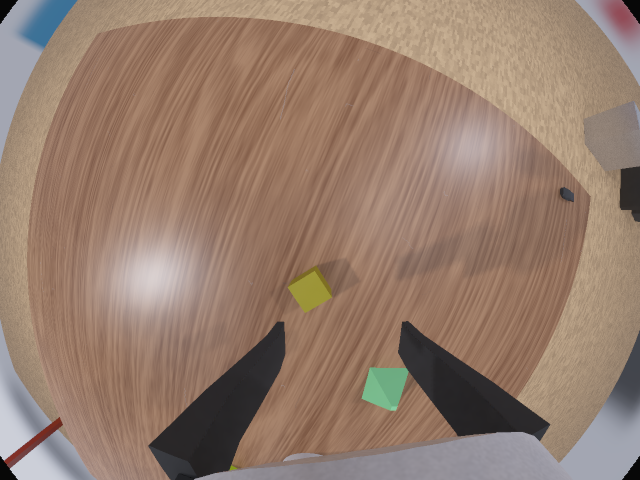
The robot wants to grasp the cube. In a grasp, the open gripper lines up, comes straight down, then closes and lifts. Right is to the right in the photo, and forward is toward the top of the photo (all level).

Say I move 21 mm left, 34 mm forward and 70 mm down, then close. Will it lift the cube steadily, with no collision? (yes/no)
no

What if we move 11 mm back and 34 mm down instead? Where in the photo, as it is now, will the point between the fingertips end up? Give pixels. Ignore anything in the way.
[339, 331]

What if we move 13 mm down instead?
[342, 330]

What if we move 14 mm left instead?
[319, 339]

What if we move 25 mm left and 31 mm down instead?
[303, 318]
